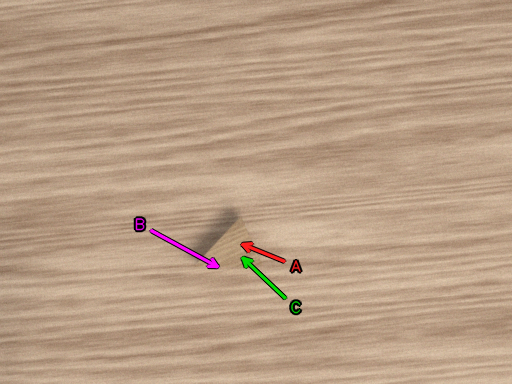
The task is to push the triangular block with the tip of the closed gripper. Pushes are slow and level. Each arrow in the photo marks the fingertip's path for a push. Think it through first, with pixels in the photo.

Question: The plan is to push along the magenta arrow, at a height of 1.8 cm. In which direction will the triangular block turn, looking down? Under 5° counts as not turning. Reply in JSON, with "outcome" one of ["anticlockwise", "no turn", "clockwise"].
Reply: Center of mass: (233, 249)
Path: (151, 230) to (217, 266)
Looking along the push, its line passes 1.6 cm right of the center of mass.
Pushing on the right turns it counterclockwise.
Answer: {"outcome": "anticlockwise"}
